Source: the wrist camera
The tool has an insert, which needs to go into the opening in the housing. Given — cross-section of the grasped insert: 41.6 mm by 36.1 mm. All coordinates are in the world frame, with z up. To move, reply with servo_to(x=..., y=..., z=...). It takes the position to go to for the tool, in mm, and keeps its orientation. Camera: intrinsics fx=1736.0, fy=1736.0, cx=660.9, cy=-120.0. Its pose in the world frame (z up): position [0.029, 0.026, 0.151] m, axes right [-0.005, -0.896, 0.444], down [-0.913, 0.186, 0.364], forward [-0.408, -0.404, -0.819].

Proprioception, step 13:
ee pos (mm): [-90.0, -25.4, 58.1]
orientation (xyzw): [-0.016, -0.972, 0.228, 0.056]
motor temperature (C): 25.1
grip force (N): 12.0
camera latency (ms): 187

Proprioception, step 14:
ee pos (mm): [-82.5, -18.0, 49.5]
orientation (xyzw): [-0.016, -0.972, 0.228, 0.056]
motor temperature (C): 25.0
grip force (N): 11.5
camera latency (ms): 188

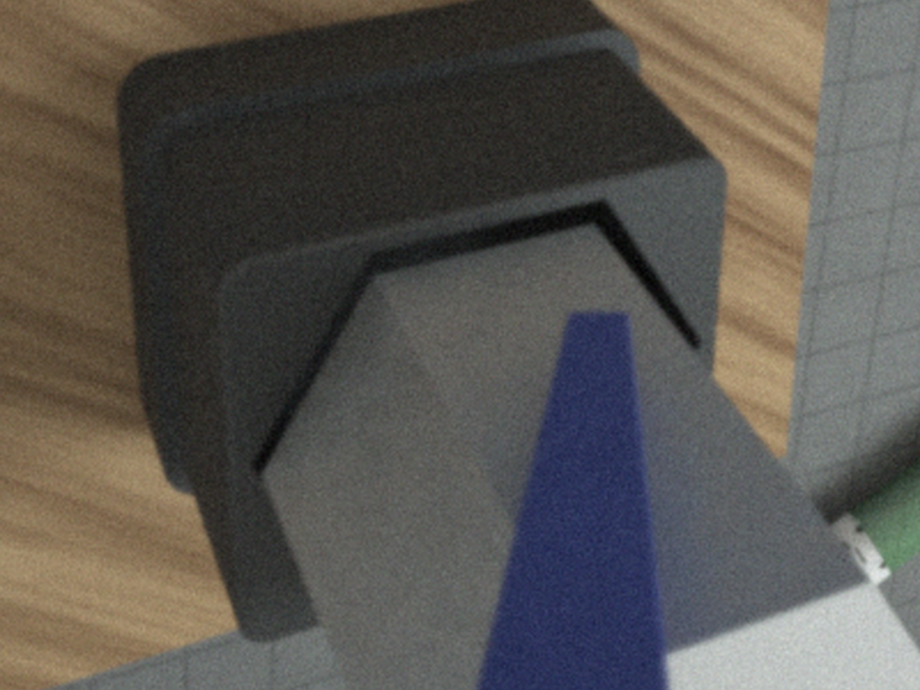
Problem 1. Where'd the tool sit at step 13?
[-90.0, -25.4, 58.1]

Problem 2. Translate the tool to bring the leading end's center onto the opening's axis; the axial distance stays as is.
servo_to(x=-82.6, y=-19.0, z=49.5)
